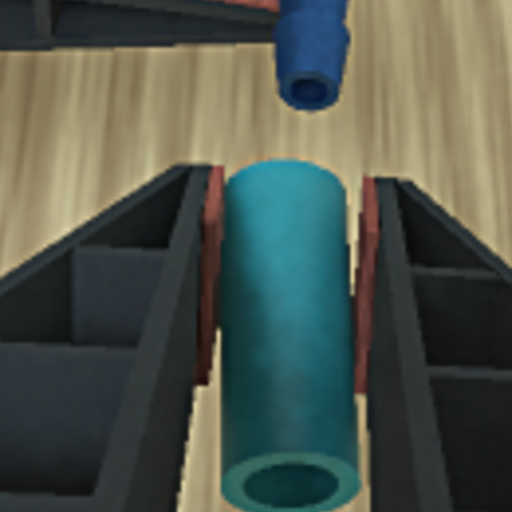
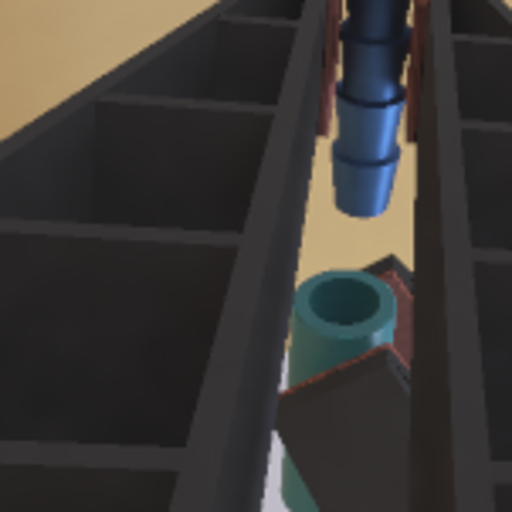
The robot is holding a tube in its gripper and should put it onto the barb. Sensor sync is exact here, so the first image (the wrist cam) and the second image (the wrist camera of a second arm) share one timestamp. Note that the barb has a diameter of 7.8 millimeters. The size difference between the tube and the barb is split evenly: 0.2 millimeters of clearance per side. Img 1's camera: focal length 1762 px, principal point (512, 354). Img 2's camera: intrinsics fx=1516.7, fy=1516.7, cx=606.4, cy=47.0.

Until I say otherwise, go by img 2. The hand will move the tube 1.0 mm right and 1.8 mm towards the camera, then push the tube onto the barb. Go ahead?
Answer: Not yet. That move goes the wrong way. Tilt the tube's tail end 4° towards the camera, pivoting on its leading end. Move the tube 1.0 mm right and 1.8 mm away from the camera. Then guide it straight on.

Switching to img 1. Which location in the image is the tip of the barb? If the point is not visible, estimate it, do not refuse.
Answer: (308, 91)

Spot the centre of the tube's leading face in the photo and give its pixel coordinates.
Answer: (283, 196)

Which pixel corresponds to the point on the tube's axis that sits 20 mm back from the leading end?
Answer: (288, 378)

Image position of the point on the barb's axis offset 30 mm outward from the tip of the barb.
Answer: (294, 350)

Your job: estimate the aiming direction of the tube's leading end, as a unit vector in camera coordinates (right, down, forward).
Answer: [-0.09, -0.84, 0.53]

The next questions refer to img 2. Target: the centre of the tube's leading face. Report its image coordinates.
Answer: (344, 300)

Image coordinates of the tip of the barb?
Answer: (361, 202)

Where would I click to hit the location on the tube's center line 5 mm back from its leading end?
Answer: (341, 333)

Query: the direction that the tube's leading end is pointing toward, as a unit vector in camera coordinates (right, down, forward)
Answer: [0.15, -0.85, -0.51]

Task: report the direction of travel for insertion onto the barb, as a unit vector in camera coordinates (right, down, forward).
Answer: [0.14, -0.88, -0.45]

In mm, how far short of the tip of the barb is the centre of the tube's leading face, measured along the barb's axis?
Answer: 12.3 mm

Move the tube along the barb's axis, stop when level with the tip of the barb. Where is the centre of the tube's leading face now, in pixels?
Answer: (351, 211)

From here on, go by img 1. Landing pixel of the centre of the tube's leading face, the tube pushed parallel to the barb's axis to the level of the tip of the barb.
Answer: (289, 96)
